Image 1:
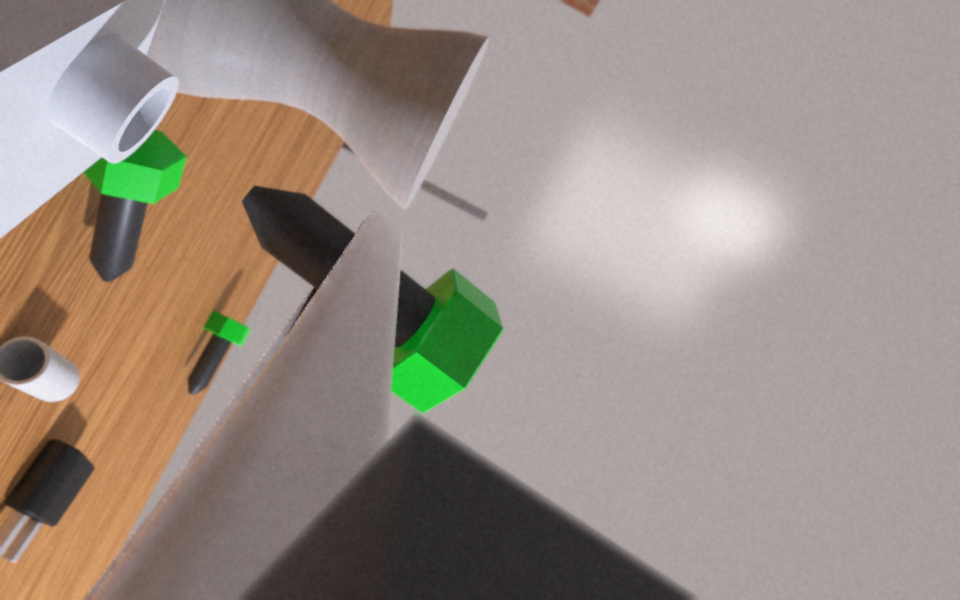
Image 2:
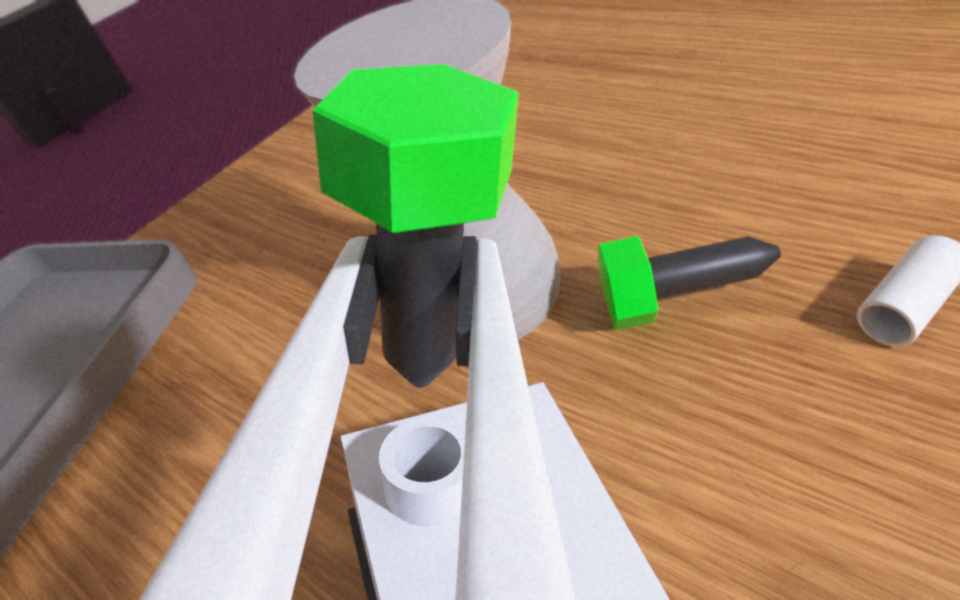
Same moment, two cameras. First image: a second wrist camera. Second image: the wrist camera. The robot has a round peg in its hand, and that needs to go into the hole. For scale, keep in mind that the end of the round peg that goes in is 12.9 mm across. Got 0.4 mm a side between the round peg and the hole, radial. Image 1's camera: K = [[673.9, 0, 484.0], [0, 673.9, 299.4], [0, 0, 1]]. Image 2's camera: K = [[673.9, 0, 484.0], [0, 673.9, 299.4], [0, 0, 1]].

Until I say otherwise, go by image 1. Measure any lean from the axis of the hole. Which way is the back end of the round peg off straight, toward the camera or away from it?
Away from the camera, by 2°.
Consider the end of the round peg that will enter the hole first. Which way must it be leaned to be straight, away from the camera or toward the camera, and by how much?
Away from the camera, 2°
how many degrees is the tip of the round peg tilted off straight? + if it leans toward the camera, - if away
+2°
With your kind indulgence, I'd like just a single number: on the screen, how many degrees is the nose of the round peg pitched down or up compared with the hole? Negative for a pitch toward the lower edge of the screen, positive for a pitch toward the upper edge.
+2°
